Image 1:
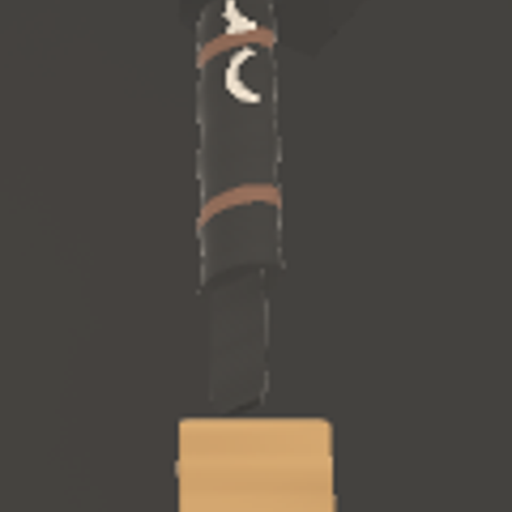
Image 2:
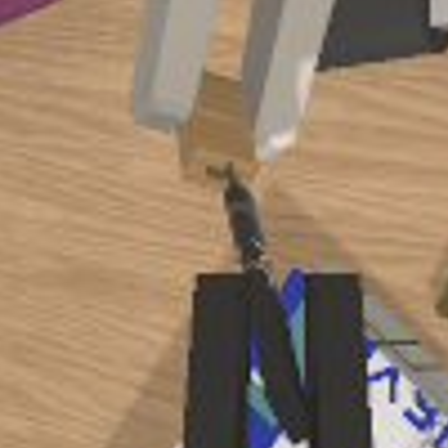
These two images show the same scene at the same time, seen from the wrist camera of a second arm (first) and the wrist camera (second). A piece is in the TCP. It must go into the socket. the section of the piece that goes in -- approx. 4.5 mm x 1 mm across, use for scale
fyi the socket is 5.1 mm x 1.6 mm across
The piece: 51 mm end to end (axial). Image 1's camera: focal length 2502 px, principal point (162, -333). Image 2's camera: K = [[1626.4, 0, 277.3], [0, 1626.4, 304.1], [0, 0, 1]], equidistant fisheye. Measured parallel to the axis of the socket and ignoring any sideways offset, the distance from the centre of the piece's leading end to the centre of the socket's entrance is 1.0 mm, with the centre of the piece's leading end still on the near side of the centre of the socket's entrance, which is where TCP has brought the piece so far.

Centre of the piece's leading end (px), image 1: (244, 408)
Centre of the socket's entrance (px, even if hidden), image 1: (253, 440)
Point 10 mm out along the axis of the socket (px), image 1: (248, 299)
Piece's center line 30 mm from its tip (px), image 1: (235, 11)
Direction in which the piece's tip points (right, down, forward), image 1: [0.00, 0.72, -0.70]
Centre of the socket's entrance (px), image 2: (221, 175)
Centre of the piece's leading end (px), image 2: (231, 169)
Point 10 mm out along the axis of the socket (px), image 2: (229, 218)
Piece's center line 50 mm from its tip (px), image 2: (289, 408)
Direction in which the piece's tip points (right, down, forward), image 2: [-0.15, -0.59, 0.79]
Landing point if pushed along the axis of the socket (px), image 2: (230, 165)
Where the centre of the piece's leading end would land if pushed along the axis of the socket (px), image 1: (244, 423)
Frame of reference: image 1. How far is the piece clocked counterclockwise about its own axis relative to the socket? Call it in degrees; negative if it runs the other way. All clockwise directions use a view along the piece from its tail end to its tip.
-44
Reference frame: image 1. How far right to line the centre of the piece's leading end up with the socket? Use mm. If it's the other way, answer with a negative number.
0.5
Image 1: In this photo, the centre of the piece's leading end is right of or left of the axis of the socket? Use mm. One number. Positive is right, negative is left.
-0.5
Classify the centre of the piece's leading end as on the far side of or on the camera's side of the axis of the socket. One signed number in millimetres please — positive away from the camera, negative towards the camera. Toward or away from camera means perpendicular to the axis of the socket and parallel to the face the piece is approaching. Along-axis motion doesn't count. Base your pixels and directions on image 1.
-2.0
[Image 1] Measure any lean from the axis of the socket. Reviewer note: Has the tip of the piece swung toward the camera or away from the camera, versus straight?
The tip has swung 3° away from the camera.
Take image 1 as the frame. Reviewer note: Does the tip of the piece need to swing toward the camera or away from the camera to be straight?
The tip needs to swing 3° toward the camera.
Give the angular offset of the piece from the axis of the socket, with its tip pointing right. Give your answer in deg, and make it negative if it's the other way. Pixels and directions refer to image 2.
-1
